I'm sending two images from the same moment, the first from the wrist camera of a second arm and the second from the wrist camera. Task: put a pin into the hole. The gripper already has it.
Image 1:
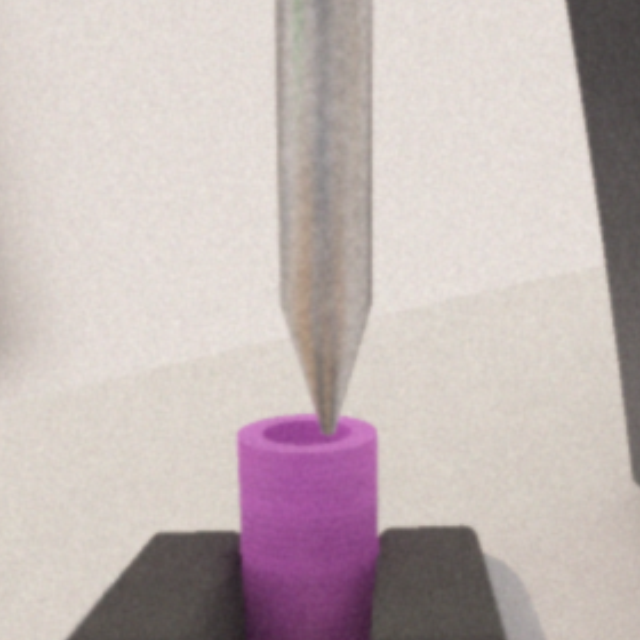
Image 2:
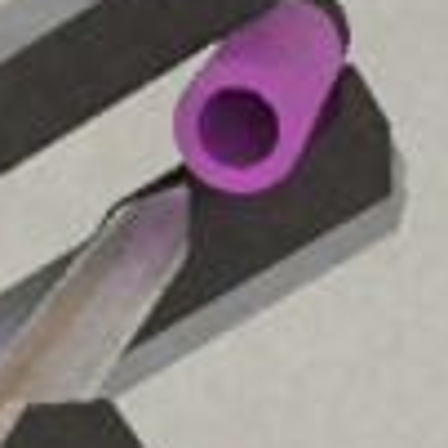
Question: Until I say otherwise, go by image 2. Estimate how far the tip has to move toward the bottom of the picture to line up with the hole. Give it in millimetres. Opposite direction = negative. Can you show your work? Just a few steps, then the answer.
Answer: Tip at (183, 191), hole at (237, 128)
Gap along the axis ≈ 1.6 mm
Pushed straight in, it lands at (188, 184)
Its miss has a component of 56.2 px toward the bottom of the picture
Scale that way ≈ 13.3 px/mm
Offset = 56.2 / 13.3 = 4.2 mm
Answer: -4.2
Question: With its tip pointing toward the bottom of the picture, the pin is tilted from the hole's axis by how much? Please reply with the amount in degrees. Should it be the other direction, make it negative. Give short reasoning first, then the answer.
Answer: Tip at (183, 191)
30 mm back along its center line: (39, 386)
If it were straight, that would be at (79, 360)
The difference has a component of 28.5 px toward the bottom of the picture
At about 16.29 px/mm, that's 28.5 / 16.29 = 1.7 mm
Its back end leans asin(1.7 / 30) = 3° that way, so its tip points toward the top of the picture
Answer: -3
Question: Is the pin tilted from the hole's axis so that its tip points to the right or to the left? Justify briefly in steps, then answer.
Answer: Tip at (183, 191)
30 mm back along its center line: (39, 386)
If it were straight, that would be at (79, 360)
The difference has a component of 44.1 px to the left
At about 16.52 px/mm, that's 44.1 / 16.52 = 2.7 mm
Its back end leans asin(2.7 / 30) = 5° that way, so its tip points to the right
Answer: Right
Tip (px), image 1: (328, 432)
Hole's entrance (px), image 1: (306, 432)
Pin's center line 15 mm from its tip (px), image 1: (325, 199)
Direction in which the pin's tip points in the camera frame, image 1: [-0.01, 0.93, 0.36]
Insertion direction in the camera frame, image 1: [0.00, 0.96, 0.26]
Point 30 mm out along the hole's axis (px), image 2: (145, 279)
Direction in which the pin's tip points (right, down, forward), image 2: [0.05, -0.35, 0.94]
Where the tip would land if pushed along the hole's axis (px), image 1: (328, 456)
